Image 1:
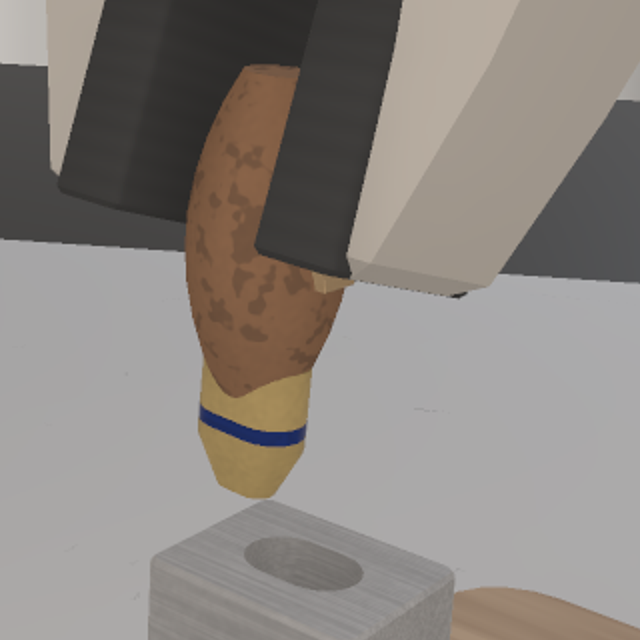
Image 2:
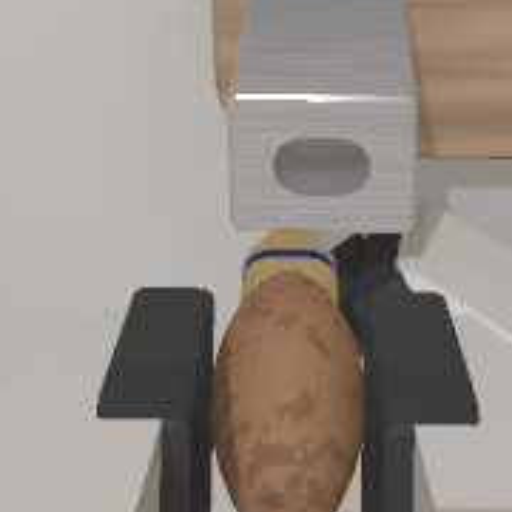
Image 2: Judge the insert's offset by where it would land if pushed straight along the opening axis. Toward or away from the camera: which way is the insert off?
Away from the camera
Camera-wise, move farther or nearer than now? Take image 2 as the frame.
Nearer
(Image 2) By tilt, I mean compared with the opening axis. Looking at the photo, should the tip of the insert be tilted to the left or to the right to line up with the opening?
To the right.
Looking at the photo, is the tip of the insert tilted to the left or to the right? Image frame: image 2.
To the left.
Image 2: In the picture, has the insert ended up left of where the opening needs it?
Yes
